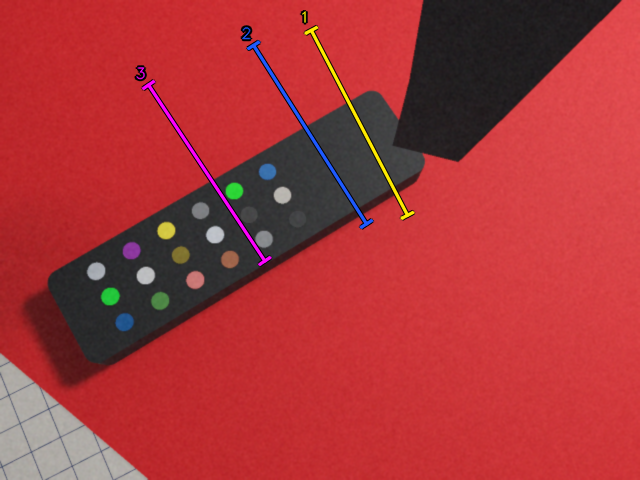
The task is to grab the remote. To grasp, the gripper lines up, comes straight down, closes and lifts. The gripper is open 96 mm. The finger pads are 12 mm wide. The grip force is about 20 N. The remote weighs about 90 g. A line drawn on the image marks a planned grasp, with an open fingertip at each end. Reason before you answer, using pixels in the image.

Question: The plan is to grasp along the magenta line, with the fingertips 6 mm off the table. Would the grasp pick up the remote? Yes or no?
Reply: Open fingertips: (148, 85) and (264, 260)
Way in: a finger hits the remote at (277, 256).
Answer: No
